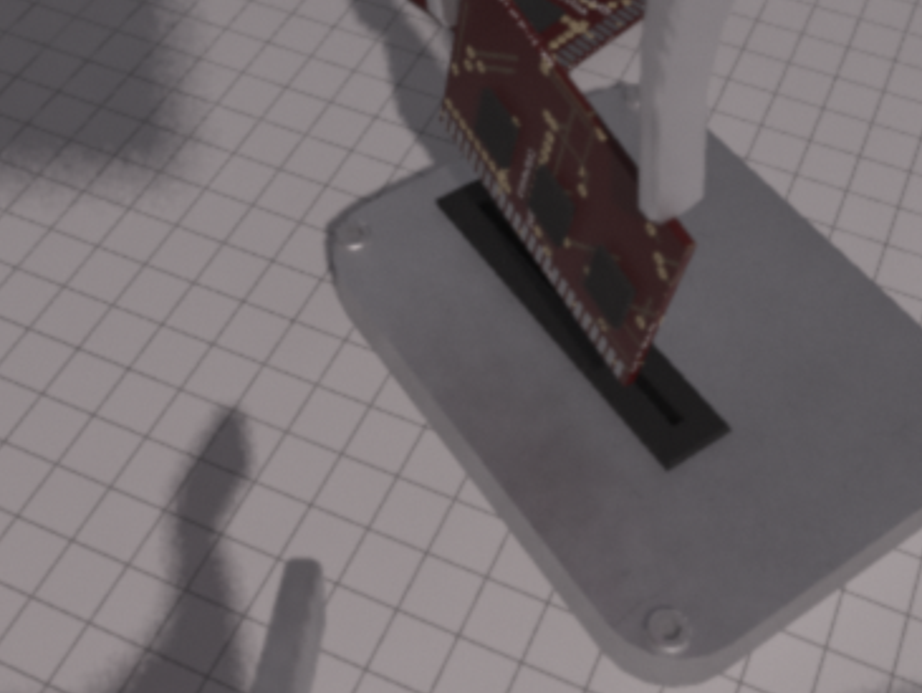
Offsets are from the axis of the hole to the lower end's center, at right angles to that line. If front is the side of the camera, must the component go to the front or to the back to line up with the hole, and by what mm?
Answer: To the back, 2 mm.
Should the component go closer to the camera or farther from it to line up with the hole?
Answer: Farther
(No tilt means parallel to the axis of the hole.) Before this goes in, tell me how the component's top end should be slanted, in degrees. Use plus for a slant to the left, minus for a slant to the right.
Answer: +7°
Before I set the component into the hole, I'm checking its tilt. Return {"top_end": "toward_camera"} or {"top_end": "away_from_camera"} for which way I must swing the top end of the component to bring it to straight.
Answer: {"top_end": "away_from_camera"}
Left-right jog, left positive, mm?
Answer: -7 mm
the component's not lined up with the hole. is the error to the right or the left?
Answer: to the left
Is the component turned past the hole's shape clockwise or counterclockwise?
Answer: clockwise
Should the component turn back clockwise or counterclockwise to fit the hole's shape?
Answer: counterclockwise
